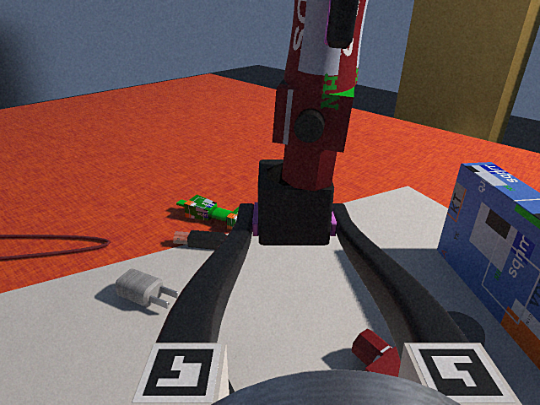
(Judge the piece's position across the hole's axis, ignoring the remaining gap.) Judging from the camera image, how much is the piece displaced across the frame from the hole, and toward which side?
5.4 mm toward the right
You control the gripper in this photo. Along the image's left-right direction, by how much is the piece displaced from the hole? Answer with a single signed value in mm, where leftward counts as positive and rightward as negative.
-5.4 mm
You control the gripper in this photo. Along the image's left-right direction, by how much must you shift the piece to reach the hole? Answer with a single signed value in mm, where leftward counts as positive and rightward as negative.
+5.4 mm
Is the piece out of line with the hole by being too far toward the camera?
Yes
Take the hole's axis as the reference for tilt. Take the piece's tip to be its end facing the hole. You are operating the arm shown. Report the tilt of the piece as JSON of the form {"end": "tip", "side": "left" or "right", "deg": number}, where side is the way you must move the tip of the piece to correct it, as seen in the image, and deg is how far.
{"end": "tip", "side": "right", "deg": 4}
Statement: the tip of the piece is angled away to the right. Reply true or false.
false
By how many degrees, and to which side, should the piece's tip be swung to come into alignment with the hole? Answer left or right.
4 degrees, right
